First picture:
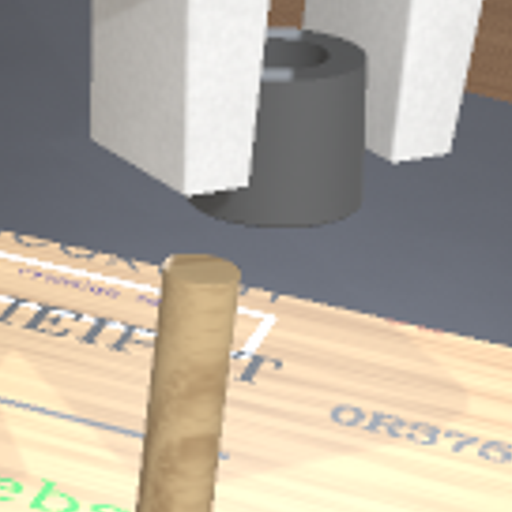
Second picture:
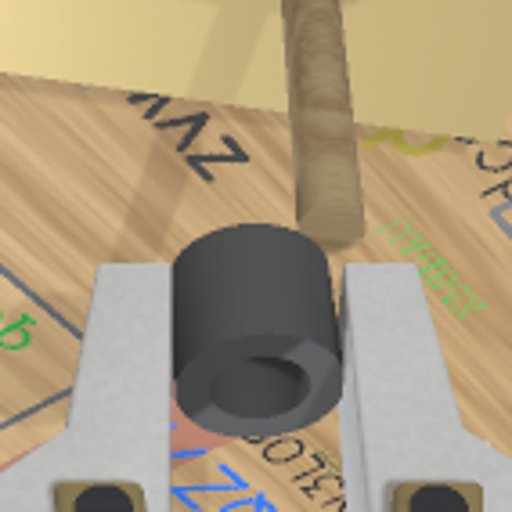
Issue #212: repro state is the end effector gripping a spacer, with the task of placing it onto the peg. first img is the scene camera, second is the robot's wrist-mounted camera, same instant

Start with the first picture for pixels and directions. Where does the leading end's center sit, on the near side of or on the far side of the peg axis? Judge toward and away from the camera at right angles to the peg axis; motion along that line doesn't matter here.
far side
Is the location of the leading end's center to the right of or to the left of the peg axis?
right
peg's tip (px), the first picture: (202, 268)
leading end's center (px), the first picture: (272, 198)
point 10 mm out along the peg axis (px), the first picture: (214, 161)
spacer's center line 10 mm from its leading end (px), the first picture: (275, 89)
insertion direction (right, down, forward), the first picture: [-0.06, 0.96, 0.26]
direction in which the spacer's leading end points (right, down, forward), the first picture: [0.02, 0.98, 0.22]
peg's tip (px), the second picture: (331, 230)
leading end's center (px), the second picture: (248, 276)
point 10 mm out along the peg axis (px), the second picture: (338, 304)
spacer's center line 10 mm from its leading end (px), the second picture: (257, 359)
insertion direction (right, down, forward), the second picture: [0.00, -0.69, 0.72]
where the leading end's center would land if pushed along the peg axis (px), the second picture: (247, 240)
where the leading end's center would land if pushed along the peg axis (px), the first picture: (266, 249)
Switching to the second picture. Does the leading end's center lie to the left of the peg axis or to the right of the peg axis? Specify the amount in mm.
8.1 mm left
